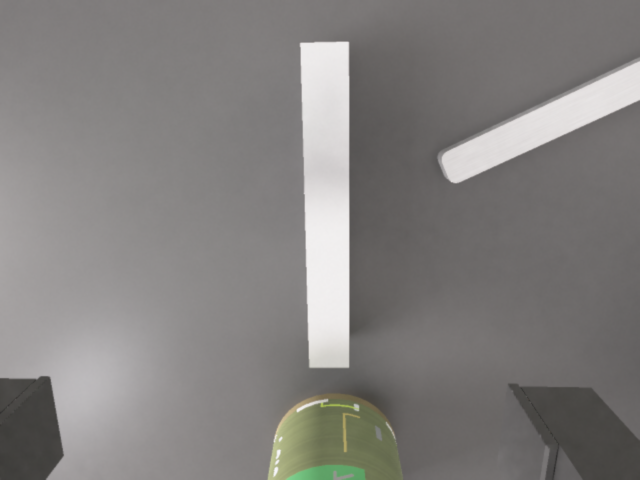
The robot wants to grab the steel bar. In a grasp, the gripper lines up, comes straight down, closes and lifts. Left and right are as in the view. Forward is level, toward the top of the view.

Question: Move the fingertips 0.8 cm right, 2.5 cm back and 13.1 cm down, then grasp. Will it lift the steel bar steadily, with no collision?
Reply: Yes

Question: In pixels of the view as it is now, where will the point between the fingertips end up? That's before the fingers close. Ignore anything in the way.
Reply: (325, 289)

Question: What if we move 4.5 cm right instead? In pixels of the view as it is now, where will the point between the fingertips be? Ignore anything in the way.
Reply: (510, 423)

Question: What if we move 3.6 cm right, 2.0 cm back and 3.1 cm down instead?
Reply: (424, 412)
